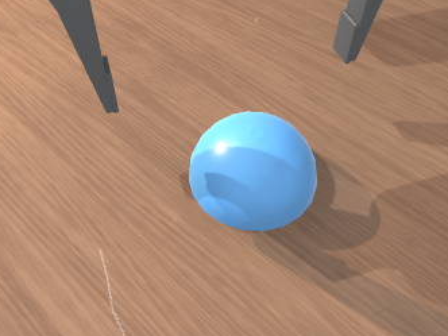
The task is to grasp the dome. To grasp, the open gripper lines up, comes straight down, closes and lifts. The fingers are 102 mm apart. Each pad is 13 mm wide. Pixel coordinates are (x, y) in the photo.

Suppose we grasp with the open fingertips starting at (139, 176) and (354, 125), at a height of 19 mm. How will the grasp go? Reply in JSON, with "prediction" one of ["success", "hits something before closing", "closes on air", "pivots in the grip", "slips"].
{"prediction": "slips"}
